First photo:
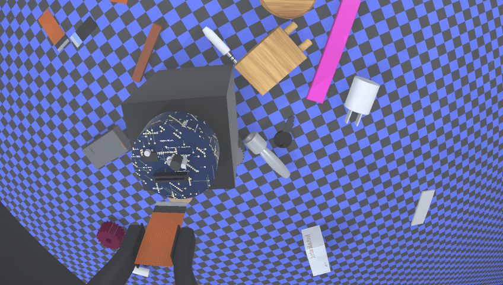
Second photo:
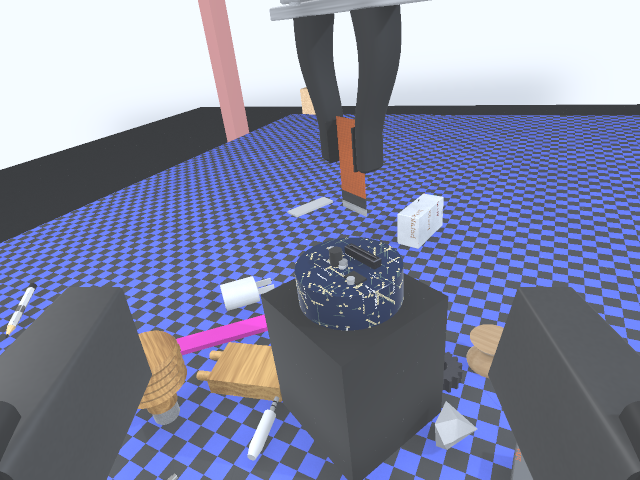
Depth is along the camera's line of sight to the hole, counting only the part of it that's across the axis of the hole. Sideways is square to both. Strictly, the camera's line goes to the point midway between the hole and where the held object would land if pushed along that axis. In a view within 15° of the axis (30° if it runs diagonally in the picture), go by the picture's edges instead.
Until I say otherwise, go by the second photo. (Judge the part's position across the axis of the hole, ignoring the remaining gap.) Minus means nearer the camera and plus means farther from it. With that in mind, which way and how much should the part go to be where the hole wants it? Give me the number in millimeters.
-5.8 mm
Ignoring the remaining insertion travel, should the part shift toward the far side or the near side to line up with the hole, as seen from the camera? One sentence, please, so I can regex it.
It should shift toward the near side.
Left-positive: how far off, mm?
2.8 mm
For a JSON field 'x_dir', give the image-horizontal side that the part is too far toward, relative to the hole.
left
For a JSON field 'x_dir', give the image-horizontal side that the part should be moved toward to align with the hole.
right
